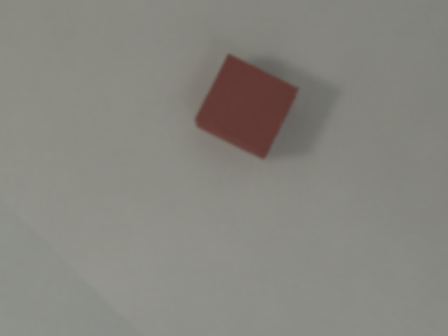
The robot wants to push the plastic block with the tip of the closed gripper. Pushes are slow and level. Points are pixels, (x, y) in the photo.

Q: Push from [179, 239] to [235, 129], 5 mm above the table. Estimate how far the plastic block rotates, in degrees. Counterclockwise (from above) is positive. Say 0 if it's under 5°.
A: 0

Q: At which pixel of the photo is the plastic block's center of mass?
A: [246, 107]

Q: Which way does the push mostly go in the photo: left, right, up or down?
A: up
